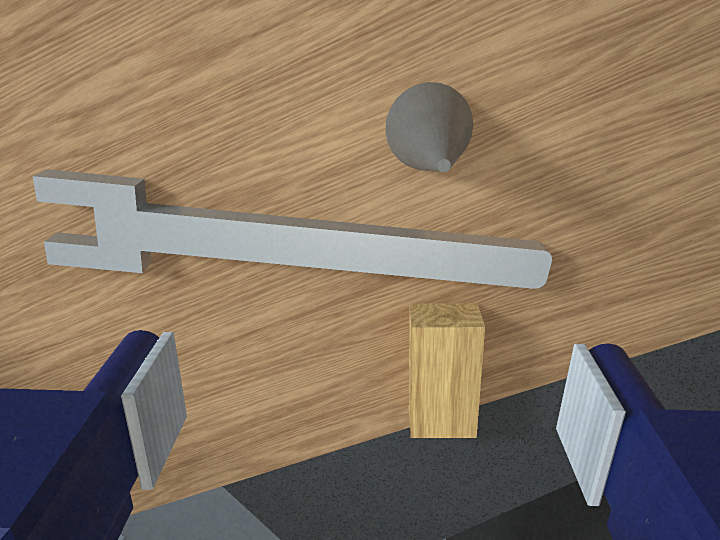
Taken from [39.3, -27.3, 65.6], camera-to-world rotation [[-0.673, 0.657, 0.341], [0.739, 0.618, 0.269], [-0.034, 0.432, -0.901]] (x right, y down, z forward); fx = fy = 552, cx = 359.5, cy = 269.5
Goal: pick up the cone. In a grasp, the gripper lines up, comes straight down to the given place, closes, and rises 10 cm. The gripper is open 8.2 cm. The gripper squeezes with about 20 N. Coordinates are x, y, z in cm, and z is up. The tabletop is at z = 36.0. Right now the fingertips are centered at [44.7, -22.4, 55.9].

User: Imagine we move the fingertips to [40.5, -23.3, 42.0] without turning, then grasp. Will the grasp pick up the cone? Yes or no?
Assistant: No

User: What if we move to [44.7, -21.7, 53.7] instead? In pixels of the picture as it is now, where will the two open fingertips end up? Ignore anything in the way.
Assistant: [232, 338] and [555, 347]

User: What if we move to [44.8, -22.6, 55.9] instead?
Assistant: [174, 373] and [557, 384]

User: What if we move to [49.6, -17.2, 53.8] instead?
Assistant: [255, 524] and [525, 534]

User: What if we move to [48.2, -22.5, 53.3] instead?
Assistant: [140, 389] and [433, 399]

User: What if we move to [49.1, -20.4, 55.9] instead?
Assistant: [148, 522] and [474, 535]

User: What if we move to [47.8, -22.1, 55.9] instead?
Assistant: [119, 459] and [467, 471]

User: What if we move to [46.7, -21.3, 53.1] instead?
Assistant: [207, 379] and [501, 388]
